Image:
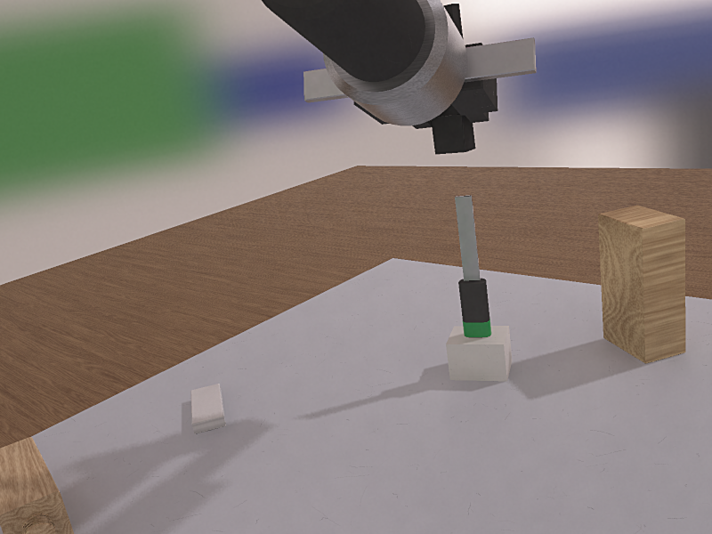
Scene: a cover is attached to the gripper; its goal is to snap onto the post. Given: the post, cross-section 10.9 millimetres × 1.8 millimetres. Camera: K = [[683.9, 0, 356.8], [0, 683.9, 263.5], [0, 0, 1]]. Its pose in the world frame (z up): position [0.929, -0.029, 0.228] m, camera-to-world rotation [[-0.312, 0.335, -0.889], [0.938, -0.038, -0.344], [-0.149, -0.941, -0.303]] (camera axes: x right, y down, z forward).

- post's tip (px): (463, 195)
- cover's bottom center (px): (455, 151)
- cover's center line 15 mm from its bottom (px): (452, 127)
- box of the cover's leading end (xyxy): [434, 148, 476, 154]
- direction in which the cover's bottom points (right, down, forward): [0.16, 0.95, 0.26]
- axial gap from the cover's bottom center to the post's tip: 28 mm
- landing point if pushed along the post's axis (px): (460, 194)
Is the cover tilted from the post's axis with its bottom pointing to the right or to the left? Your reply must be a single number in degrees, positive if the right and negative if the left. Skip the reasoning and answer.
1
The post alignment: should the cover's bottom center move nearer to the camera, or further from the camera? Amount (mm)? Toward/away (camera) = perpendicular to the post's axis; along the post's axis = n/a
Can't tell exactly from this view: somewhere between 12 mm nearer and 0 mm. I'd look again from closer, or from another side.
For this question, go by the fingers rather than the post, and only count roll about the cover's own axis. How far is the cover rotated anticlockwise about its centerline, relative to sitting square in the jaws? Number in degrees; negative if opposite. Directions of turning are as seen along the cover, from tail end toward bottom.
-18
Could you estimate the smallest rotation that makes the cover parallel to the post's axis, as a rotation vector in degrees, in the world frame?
[-1, 3, 0]
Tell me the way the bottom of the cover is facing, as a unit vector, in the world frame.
[0.04, 0.02, -1.00]
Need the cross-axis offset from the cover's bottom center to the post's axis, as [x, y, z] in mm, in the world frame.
[3.4, 2.7, 0.0]
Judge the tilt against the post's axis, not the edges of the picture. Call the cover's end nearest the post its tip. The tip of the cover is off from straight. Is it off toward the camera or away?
toward
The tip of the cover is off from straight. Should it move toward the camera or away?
away
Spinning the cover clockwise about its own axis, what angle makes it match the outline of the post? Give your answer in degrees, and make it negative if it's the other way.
-18
